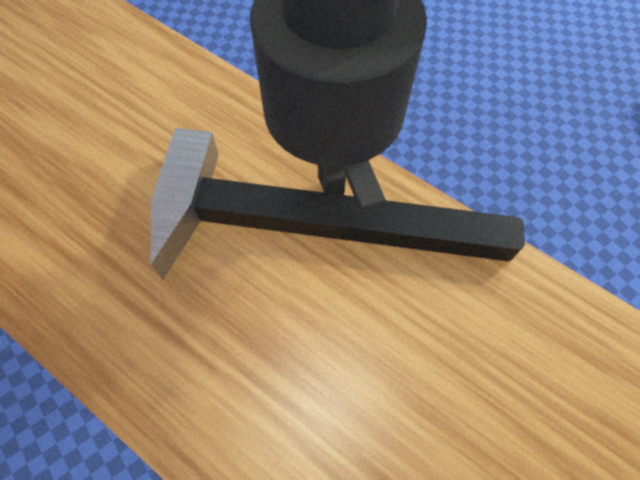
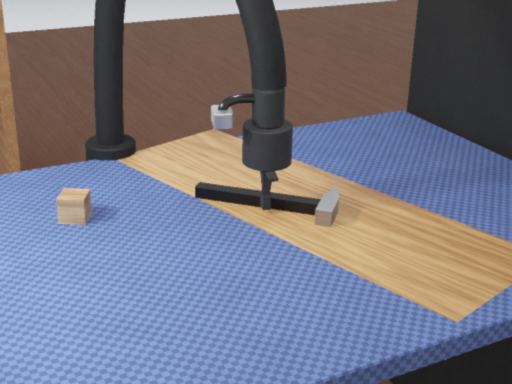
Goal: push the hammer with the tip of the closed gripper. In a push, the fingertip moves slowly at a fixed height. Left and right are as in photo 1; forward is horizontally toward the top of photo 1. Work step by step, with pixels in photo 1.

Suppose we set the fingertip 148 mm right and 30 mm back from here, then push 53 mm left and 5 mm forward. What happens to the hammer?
Center of mass: [203, 193]
Path: [566, 225] to [481, 218]
Looking along the push, its line passes 2 mm right of the center of mass.
That leaves almost no lever to turn it.
Answer: It slides along with almost no turn.
